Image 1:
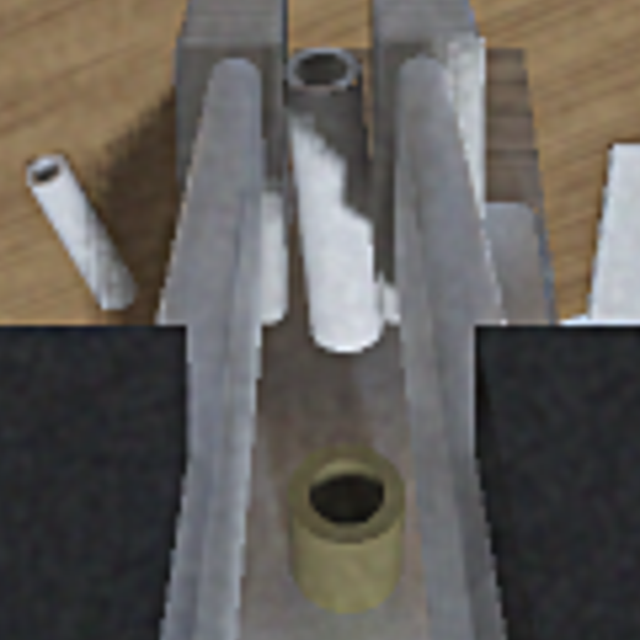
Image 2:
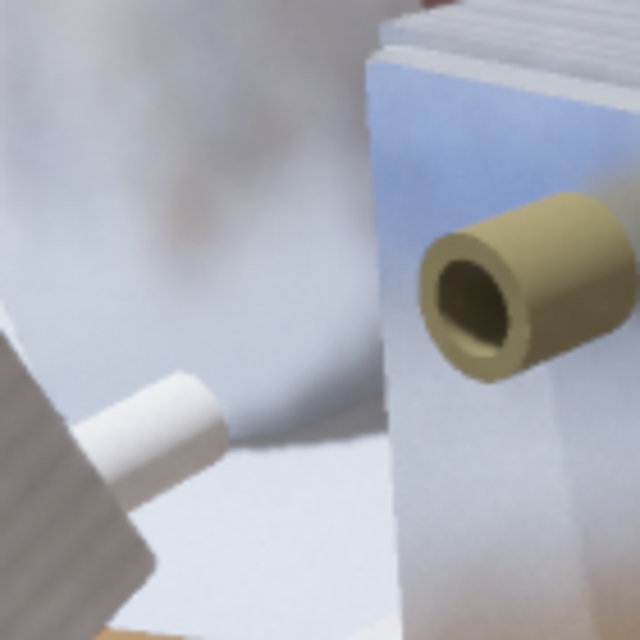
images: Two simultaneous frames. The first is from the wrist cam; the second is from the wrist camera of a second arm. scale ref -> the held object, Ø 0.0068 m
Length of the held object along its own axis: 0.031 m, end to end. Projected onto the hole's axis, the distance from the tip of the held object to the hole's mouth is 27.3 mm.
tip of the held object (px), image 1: (346,324)
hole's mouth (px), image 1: (346,492)
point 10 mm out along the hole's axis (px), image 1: (346,434)
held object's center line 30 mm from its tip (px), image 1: (322,75)
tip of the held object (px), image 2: (195,418)
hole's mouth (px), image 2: (471,308)
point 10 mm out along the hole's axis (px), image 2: (377,346)
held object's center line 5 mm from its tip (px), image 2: (140,449)
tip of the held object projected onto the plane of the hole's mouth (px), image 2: (471,306)
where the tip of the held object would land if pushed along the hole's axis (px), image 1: (346,494)
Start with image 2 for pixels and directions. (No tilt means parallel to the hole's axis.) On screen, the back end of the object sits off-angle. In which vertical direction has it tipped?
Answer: Down
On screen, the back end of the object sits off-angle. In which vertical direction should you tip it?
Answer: Up
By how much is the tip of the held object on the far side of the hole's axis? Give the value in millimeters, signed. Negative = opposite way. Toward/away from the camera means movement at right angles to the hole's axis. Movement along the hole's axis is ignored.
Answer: -0.1
